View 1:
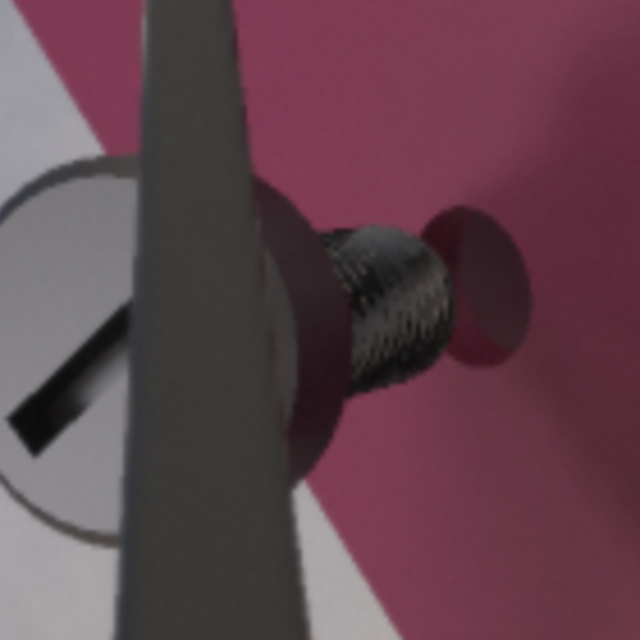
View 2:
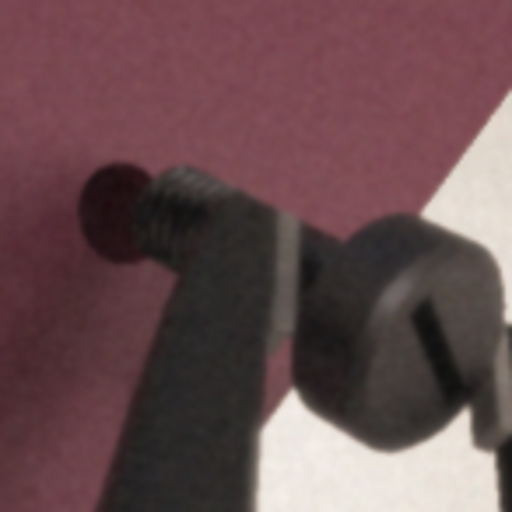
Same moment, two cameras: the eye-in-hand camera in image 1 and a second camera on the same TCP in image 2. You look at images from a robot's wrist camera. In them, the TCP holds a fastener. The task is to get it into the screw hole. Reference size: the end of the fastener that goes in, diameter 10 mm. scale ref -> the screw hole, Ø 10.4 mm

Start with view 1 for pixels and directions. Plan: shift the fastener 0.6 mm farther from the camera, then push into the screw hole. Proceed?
Not yet. Swing the fastener's back end 25° farther from the camera, pivoting on its tip. Then make that move, and push it straight in.
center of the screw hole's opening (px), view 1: (470, 287)
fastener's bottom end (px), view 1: (383, 305)
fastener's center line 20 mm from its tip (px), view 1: (237, 331)
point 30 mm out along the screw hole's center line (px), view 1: (85, 387)
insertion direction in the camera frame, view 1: [0.79, -0.19, 0.58]
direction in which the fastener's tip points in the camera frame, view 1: [0.48, -0.08, 0.87]
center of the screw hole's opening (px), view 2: (124, 213)
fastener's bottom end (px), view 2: (170, 212)
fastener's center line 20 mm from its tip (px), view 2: (317, 289)
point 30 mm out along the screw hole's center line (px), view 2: (309, 186)
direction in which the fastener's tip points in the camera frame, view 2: [-0.71, -0.39, 0.58]
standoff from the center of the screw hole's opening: 7.9 mm
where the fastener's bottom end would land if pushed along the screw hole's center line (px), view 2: (128, 218)
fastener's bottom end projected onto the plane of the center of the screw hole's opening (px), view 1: (475, 281)
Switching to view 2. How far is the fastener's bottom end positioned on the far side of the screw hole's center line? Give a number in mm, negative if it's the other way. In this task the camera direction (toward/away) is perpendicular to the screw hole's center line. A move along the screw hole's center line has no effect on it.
0.4
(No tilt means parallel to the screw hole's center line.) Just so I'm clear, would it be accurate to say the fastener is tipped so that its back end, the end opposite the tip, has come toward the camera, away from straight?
No
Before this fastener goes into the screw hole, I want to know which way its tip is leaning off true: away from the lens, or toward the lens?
Toward the lens
